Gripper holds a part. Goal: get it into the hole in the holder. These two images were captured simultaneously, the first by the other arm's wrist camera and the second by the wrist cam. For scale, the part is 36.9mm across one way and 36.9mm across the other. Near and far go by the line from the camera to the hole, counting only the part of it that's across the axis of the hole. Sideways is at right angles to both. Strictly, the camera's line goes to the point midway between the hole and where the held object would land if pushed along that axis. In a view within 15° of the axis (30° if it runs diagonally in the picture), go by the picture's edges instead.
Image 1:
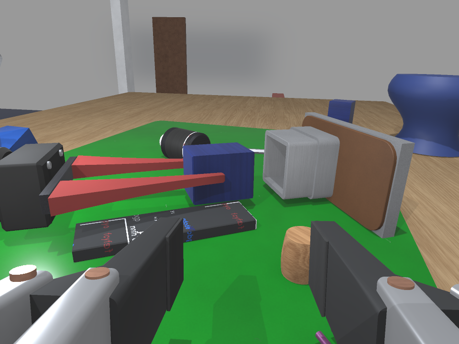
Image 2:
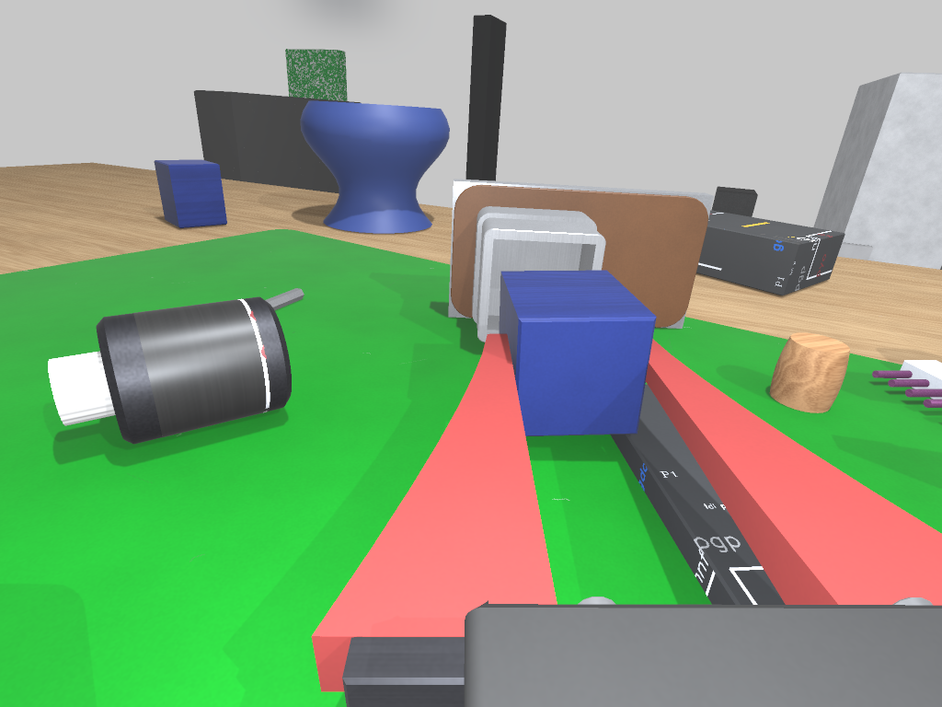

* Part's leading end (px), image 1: (245, 168)
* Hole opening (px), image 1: (274, 163)
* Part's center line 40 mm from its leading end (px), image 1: (197, 173)
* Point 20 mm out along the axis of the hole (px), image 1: (251, 165)
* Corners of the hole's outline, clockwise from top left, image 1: (266, 134), (286, 146), (282, 194), (264, 177)
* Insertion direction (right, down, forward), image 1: [0.96, -0.07, 0.27]
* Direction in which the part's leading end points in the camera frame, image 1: [0.95, -0.09, 0.31]
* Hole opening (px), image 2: (539, 291)
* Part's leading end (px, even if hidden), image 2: (549, 319)
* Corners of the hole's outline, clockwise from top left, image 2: (493, 238), (596, 244), (581, 339), (486, 334)
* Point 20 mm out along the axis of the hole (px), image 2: (545, 307)
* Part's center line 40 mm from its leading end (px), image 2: (575, 368)
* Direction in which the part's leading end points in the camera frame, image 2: [-0.05, -0.41, 0.91]
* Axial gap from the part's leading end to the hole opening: 26 mm
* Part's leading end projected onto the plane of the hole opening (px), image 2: (541, 297)
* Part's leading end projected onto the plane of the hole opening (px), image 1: (274, 166)
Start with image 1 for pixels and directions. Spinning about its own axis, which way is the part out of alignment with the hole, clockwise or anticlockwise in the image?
It's out anticlockwise.
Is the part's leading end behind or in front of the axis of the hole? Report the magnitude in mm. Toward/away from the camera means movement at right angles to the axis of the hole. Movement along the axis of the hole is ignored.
0 mm
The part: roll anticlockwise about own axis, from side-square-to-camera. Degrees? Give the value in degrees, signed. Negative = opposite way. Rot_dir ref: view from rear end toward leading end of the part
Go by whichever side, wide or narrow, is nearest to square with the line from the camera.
-18
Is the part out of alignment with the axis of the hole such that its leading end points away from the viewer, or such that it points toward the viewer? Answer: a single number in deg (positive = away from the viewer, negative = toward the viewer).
3
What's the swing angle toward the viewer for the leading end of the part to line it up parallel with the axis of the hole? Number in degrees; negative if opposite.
3
